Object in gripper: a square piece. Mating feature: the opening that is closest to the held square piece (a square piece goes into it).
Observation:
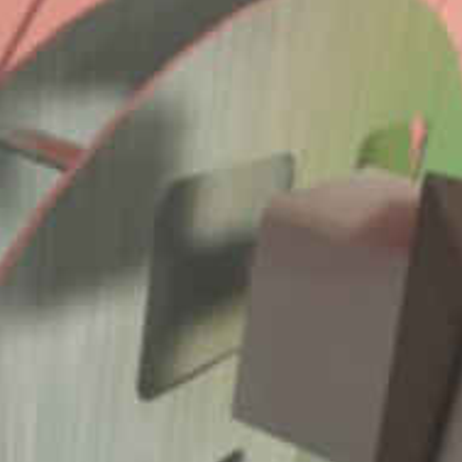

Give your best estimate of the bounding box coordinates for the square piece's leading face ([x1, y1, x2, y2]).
[227, 163, 376, 427]
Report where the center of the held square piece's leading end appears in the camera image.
(307, 286)
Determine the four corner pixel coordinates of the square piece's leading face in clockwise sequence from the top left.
(262, 202), (376, 163), (339, 347), (227, 427)
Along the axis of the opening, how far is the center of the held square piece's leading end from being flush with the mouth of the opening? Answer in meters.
0.0229 m
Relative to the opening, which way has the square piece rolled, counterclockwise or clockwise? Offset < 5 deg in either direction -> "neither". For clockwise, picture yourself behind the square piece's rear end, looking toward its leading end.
neither
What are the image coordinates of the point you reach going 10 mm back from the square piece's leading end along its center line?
(355, 305)
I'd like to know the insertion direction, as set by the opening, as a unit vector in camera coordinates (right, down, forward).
[-0.89, -0.35, 0.28]
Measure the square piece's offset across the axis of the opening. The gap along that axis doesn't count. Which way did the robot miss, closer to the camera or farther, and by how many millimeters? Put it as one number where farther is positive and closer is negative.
-10.0 mm
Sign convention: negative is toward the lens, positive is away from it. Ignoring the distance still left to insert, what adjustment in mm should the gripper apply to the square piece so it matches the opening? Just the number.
10.0
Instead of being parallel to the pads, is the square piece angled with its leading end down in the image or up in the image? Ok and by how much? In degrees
1 deg down
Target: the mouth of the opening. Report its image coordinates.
(222, 272)
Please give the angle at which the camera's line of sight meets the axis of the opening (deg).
60
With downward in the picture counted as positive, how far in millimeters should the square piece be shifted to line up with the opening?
+3.5 mm
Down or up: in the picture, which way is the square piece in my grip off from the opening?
up
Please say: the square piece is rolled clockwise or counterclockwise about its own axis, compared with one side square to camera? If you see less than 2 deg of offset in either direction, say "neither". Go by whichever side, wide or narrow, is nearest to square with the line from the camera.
counterclockwise
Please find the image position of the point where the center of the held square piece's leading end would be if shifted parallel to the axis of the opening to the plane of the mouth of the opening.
(204, 245)
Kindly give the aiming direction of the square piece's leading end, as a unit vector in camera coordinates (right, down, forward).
[-0.90, -0.33, 0.28]
